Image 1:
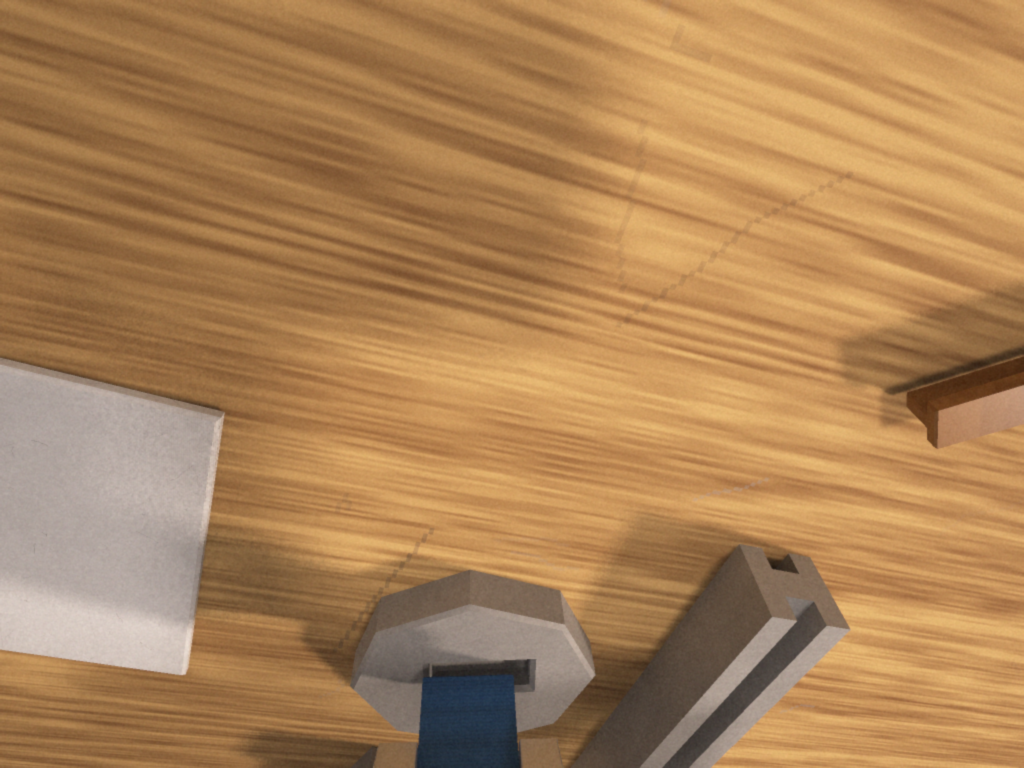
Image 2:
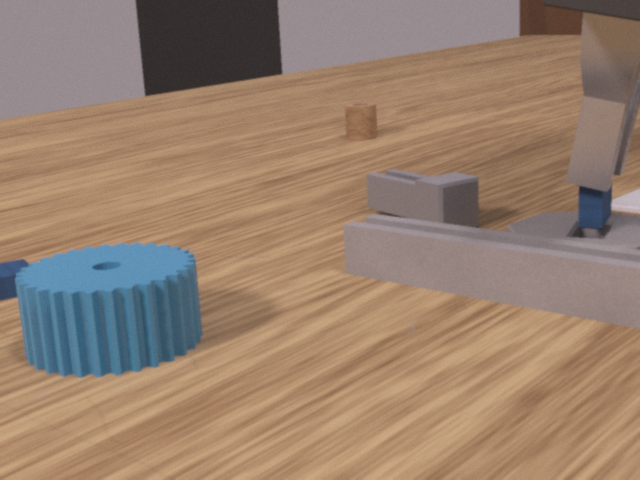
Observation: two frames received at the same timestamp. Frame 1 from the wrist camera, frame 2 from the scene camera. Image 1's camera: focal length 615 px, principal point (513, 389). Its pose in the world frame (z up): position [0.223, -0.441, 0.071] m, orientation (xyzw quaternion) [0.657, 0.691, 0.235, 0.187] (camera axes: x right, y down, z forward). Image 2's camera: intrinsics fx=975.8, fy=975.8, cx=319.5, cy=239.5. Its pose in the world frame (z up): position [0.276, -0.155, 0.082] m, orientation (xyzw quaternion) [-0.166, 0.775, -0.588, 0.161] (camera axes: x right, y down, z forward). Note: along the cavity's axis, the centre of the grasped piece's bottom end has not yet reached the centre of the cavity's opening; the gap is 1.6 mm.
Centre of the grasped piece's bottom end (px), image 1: (468, 684)
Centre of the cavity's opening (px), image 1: (480, 678)
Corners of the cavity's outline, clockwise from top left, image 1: (427, 666), (530, 662), (529, 689), (431, 693)
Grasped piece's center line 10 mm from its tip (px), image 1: (468, 741)
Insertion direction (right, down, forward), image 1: [-0.05, -0.57, 0.82]
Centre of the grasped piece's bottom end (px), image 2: (595, 222)
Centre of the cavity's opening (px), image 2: (590, 229)
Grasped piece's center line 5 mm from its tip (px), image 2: (595, 205)
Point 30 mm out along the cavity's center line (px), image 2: (592, 127)
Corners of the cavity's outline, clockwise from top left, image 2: (579, 220), (610, 222), (602, 238), (569, 236)
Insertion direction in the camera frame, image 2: [0.05, 0.97, 0.26]
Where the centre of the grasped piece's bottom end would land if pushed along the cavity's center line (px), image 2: (595, 227)
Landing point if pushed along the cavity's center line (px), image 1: (468, 675)
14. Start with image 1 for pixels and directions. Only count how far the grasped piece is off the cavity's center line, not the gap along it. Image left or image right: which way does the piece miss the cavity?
Image left
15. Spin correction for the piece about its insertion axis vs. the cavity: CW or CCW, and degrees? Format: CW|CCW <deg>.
CCW 2
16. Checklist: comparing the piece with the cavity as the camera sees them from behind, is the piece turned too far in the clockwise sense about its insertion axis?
Yes
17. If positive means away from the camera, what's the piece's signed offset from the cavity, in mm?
-1 mm
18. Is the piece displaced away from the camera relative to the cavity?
No
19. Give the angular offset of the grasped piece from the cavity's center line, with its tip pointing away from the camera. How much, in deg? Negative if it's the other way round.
0
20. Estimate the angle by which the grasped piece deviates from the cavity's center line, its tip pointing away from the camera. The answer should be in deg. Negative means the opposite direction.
0
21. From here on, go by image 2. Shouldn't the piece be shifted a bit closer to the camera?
Yes
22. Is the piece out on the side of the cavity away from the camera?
Yes
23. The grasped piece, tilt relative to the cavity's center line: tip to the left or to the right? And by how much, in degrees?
0°
